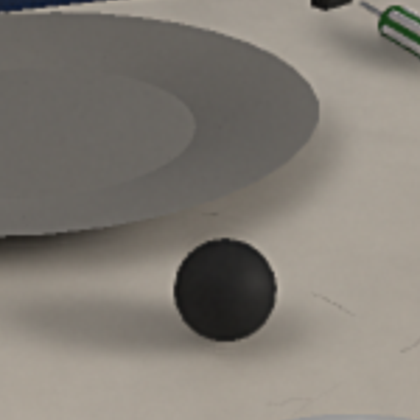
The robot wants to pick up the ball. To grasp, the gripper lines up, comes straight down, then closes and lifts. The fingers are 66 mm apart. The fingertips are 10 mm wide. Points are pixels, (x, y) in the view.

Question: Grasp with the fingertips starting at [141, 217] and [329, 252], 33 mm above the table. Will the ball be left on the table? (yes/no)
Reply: yes
